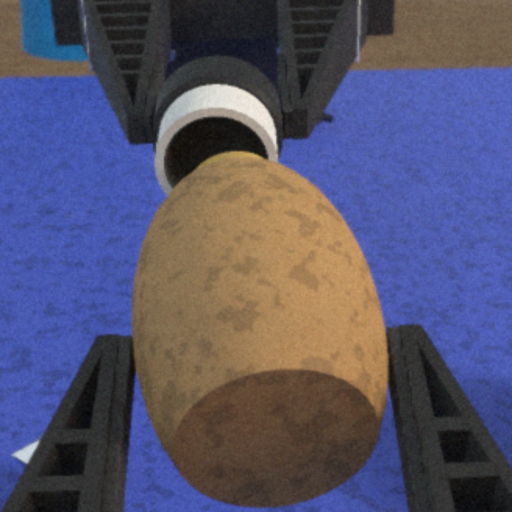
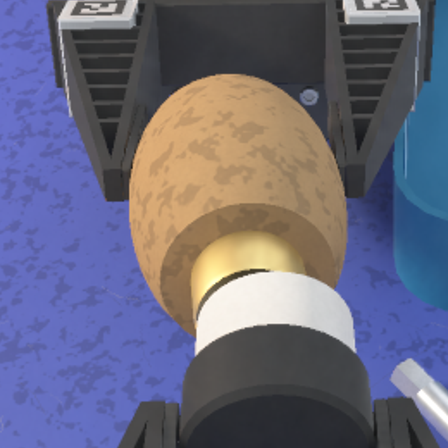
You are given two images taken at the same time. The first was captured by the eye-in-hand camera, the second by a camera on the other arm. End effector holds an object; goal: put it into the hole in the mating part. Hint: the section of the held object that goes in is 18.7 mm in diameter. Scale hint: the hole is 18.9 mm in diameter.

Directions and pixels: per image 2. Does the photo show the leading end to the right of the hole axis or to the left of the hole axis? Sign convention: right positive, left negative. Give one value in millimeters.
-3
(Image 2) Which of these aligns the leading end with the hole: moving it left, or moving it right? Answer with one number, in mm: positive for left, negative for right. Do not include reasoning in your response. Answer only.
-3
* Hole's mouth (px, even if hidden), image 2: [275, 330]
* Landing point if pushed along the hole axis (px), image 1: [234, 177]
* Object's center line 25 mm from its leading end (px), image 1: [248, 278]
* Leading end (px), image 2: [253, 316]
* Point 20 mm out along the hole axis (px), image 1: [214, 216]
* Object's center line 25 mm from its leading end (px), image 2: [240, 232]
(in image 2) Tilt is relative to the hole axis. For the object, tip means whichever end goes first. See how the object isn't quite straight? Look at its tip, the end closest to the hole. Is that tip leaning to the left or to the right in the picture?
Right
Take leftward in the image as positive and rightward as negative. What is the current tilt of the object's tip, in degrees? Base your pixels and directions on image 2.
-5°
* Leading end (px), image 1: [234, 191]
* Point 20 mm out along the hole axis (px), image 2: [273, 244]
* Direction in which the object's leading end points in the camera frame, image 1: [-0.12, -0.61, 0.79]
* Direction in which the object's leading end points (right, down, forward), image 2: [0.10, 0.59, -0.80]
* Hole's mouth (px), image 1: [216, 164]
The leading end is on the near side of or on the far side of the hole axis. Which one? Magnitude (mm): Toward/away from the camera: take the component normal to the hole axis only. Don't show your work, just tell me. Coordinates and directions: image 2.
3 mm to the far side
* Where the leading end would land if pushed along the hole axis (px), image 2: [253, 344]
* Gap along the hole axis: 6 mm
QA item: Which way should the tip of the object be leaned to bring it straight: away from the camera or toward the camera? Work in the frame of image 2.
The tip should be leaned 8° away from the camera.
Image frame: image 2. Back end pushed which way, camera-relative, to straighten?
Toward the camera.
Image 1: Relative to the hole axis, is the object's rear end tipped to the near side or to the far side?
Far side
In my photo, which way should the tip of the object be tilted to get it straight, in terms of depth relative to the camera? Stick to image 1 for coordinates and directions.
Away from the camera
